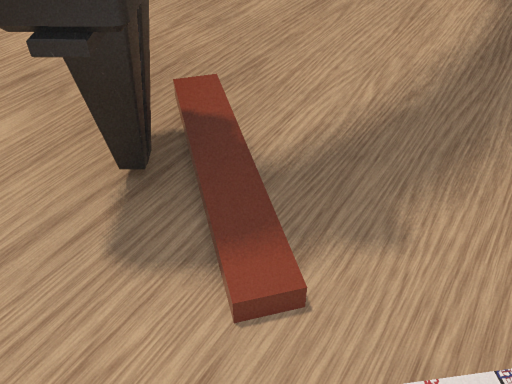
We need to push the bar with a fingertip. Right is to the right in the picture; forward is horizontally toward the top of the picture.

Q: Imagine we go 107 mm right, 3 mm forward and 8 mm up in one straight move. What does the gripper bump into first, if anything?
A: The bar
